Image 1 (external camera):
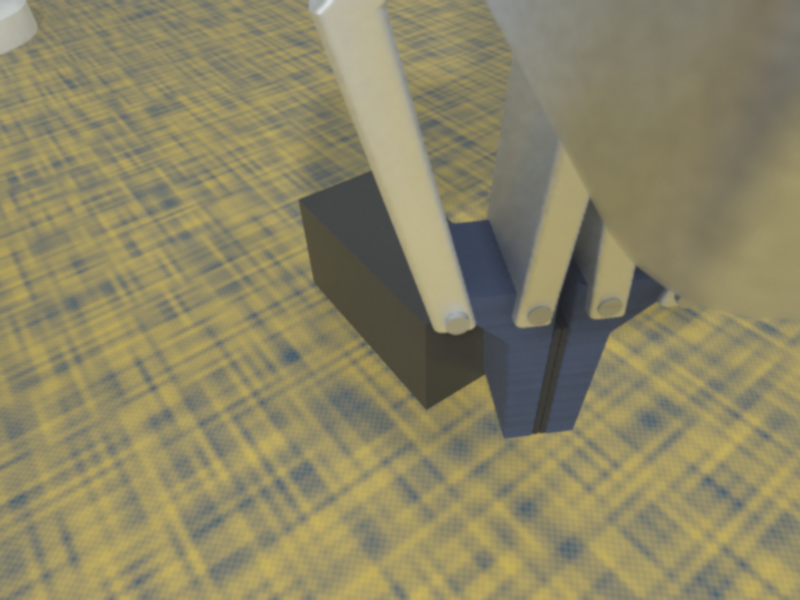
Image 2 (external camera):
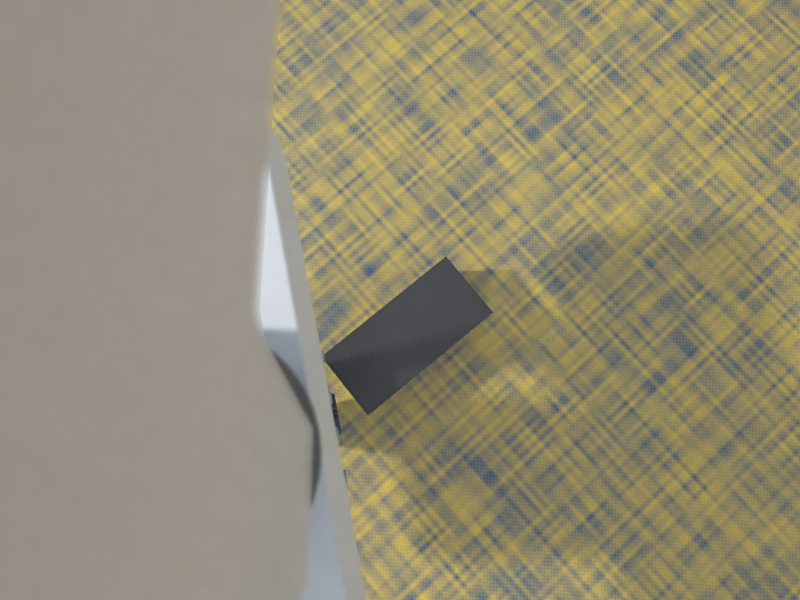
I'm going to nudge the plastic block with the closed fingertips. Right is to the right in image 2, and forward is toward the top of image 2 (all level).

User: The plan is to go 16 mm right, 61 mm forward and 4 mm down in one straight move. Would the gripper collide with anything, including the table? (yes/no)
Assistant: yes
